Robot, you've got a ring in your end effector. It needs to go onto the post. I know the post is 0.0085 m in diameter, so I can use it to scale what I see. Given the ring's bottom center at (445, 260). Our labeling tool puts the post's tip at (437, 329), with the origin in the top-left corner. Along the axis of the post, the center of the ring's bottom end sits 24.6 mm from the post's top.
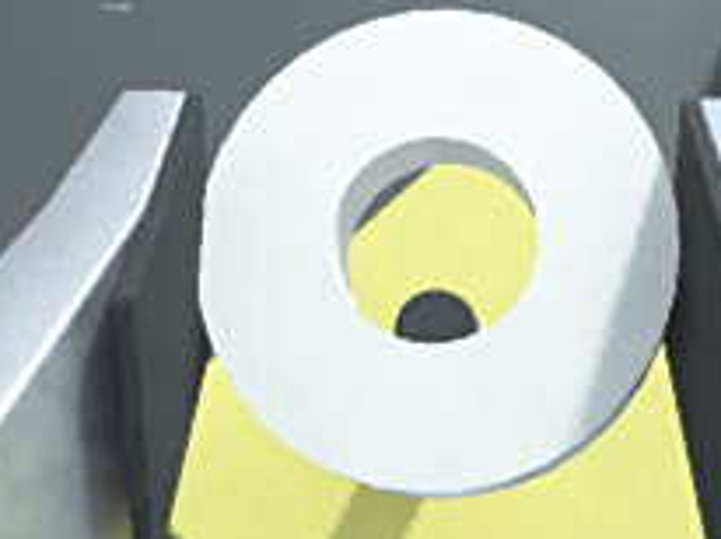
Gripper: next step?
Swing the ring's tail end 8 degrees to the right and 8 degrees further from the camera, pivoting on its bottom. Then guide it straight on.
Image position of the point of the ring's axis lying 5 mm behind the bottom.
(439, 247)
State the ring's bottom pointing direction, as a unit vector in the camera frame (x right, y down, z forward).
[0.09, 0.36, 0.93]
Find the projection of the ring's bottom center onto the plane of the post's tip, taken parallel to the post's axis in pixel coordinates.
(431, 337)
